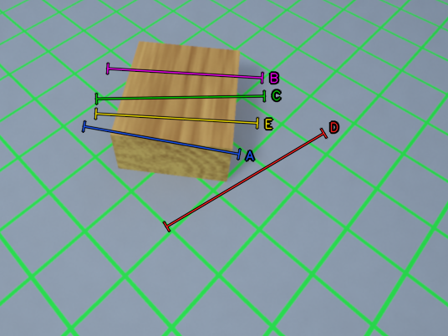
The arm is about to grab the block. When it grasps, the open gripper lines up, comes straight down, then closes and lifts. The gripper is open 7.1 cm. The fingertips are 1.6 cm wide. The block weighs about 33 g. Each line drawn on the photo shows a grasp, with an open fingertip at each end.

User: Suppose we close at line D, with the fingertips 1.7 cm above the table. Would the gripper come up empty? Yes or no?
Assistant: Yes
